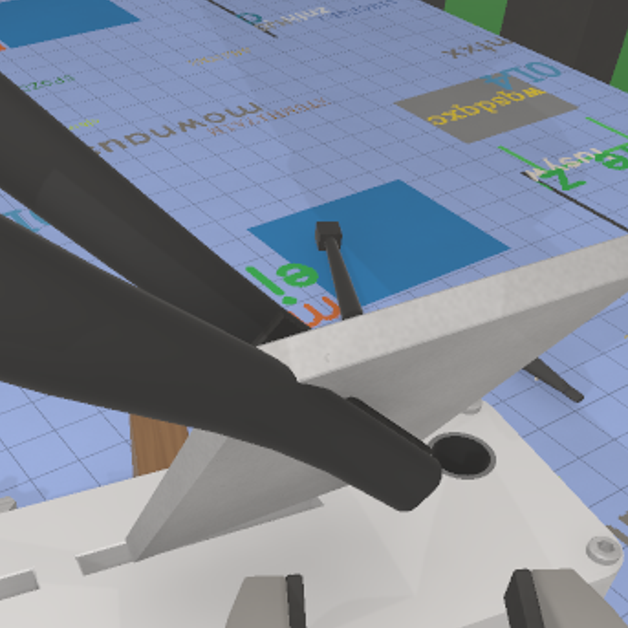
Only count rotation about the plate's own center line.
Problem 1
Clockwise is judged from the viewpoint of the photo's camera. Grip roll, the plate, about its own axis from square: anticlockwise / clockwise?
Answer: anticlockwise
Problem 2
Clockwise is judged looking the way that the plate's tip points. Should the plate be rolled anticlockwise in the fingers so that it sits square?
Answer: no
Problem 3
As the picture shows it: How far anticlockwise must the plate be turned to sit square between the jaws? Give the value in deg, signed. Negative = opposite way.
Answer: -4
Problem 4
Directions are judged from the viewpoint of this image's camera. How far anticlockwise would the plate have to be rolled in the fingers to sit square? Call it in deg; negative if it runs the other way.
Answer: -4
